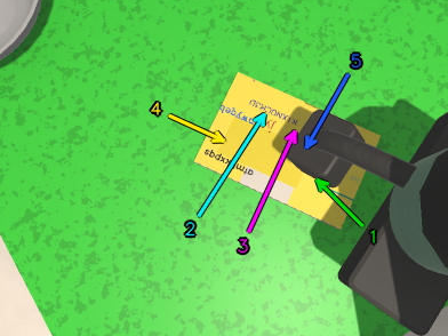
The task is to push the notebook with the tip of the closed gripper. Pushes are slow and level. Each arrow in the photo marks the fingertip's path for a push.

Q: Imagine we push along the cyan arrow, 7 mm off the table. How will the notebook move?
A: It slides, and turns clockwise by about 40° (seen from above).
